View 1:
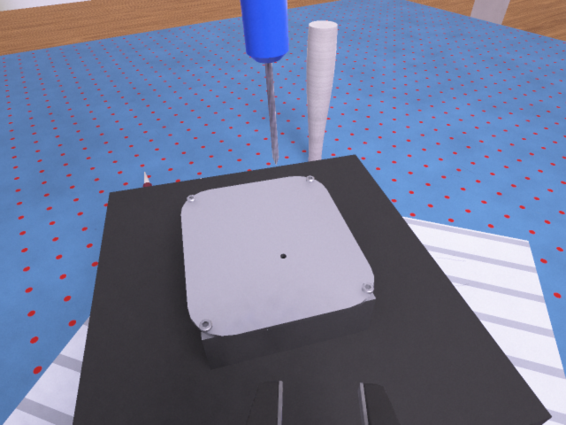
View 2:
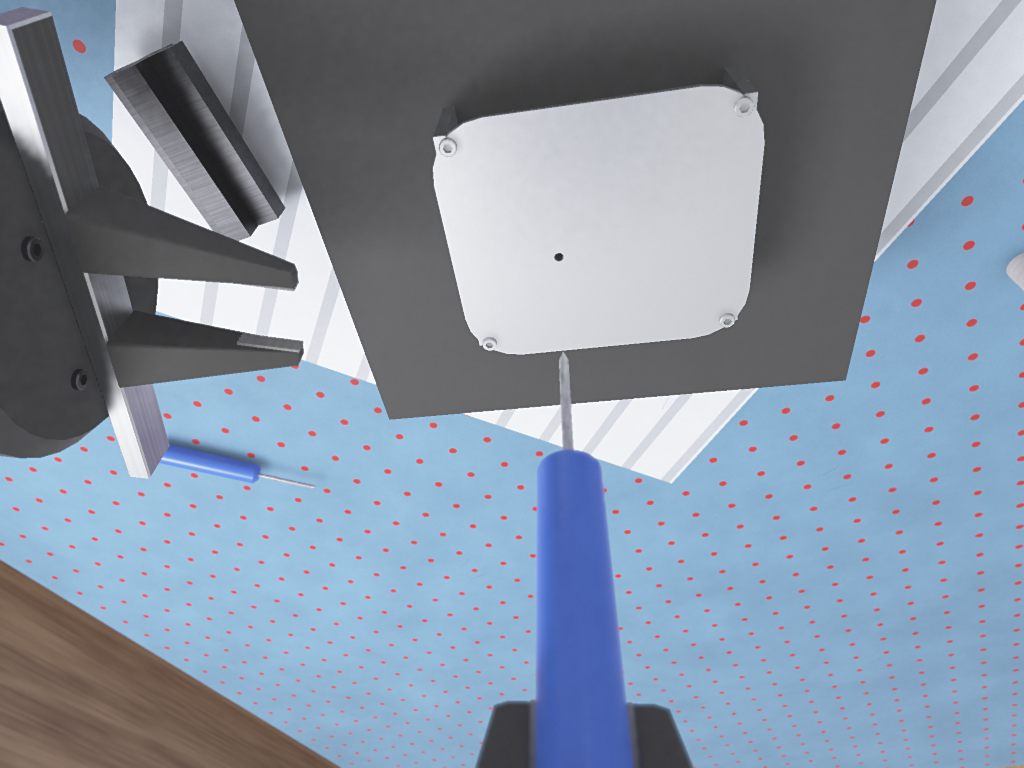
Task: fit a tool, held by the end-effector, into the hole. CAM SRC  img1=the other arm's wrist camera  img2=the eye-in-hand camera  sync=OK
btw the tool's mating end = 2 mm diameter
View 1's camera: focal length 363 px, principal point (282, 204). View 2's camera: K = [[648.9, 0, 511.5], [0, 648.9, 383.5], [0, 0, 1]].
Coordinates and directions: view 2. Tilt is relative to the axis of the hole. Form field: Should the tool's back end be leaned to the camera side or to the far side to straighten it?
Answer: The back end should be leaned 3° to the far side.
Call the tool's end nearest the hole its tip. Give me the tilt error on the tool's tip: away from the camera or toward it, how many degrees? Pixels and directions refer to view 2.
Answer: Away from the camera, 3°
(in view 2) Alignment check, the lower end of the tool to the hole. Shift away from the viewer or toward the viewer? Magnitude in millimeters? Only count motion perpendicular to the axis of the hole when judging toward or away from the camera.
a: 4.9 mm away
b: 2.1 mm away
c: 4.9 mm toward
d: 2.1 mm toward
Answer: b
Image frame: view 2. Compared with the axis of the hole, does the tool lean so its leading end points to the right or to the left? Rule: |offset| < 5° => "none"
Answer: none
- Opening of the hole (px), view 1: (283, 256)
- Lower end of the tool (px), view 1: (276, 164)
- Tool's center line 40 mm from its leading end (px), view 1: (266, 30)
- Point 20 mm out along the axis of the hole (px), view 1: (283, 219)
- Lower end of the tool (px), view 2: (563, 352)
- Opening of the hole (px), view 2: (558, 257)
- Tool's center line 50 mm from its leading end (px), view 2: (572, 543)
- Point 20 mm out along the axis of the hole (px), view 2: (560, 298)
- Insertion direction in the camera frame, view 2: [0.03, -0.65, 0.76]
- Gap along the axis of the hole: 44.1 mm
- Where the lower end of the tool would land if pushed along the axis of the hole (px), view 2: (558, 250)
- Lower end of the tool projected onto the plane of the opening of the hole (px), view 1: (278, 256)
